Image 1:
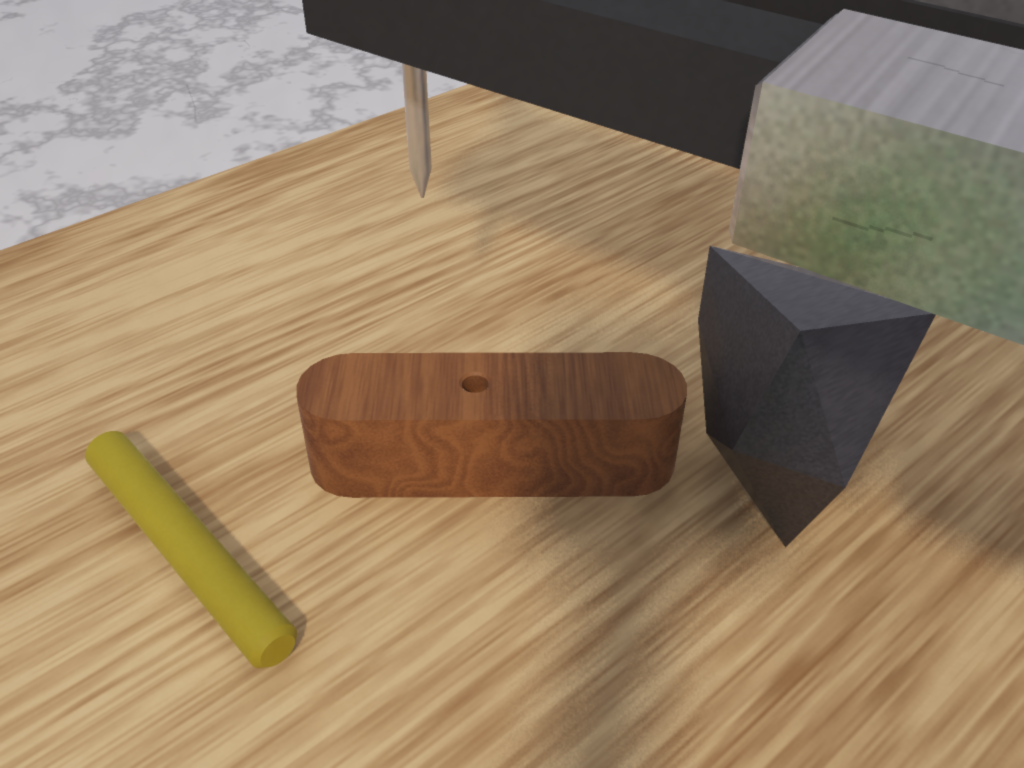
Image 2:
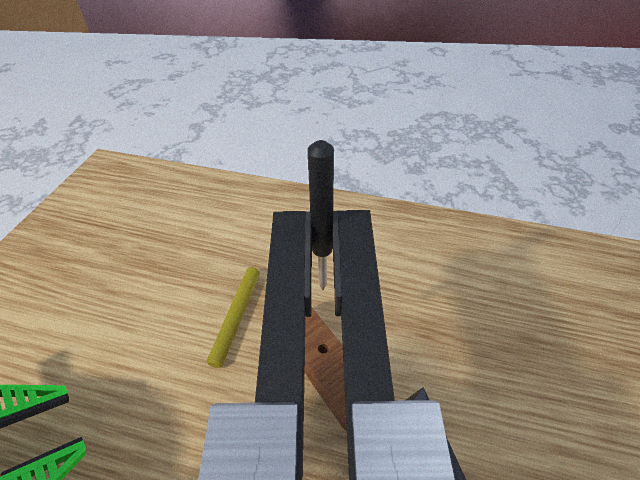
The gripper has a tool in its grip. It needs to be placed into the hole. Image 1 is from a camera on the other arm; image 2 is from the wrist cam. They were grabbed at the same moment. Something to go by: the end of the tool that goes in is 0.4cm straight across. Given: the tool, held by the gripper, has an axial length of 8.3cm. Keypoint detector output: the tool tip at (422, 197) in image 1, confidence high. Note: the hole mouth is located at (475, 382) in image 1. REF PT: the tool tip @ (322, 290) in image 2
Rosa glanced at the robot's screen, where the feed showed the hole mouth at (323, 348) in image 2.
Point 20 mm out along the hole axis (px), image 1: (473, 303)
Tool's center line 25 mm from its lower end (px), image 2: (322, 258)
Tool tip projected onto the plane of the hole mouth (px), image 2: (322, 330)
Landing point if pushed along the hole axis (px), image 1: (432, 363)
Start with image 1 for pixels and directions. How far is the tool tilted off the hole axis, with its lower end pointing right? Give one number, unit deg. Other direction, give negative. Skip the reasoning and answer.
0
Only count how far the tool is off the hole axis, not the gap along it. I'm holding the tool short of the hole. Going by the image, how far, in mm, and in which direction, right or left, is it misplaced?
8.6 mm, left
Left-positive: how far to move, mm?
-8.6 mm
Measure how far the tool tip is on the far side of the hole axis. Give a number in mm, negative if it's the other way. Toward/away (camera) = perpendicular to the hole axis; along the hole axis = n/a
6.4
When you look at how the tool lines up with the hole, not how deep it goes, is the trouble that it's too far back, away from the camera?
Yes
